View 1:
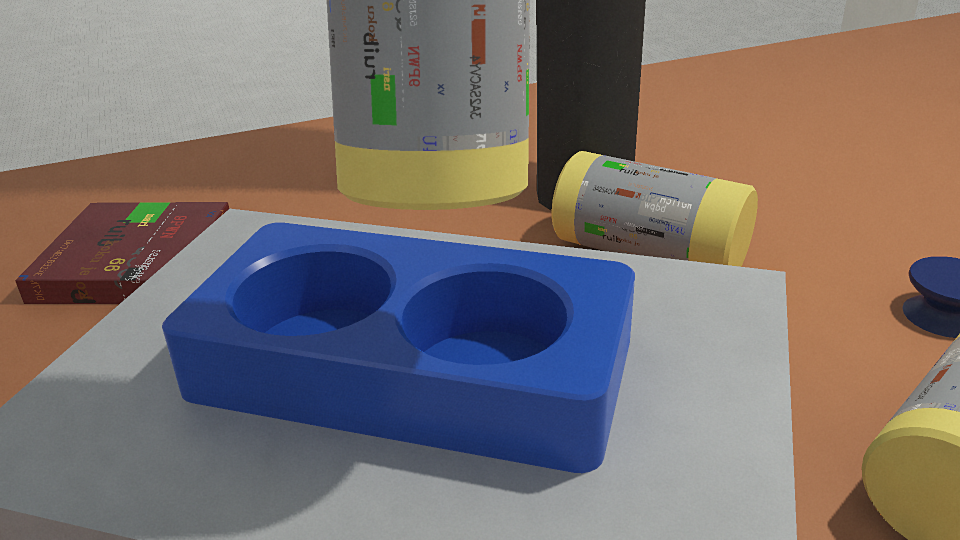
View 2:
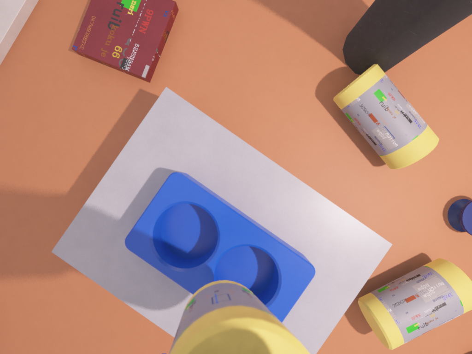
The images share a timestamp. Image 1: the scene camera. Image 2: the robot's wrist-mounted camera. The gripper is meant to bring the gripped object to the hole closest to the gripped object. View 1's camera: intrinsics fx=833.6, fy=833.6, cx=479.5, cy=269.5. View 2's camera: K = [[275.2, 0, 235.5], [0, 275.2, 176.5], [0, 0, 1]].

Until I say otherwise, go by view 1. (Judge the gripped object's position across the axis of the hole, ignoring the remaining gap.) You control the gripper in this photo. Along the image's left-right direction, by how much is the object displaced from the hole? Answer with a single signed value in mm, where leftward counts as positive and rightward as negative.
+12.9 mm
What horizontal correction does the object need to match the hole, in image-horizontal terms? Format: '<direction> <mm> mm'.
right 12.9 mm
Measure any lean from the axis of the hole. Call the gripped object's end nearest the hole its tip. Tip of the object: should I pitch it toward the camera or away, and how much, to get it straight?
Away, 15°
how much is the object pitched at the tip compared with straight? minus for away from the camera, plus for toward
+15°
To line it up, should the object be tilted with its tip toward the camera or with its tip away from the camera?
Tilt it 15° with its tip away from the camera.
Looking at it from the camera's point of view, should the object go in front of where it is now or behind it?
behind
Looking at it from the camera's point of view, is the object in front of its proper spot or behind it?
front
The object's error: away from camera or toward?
Toward the camera.
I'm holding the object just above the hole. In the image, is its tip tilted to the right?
No
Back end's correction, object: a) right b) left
b
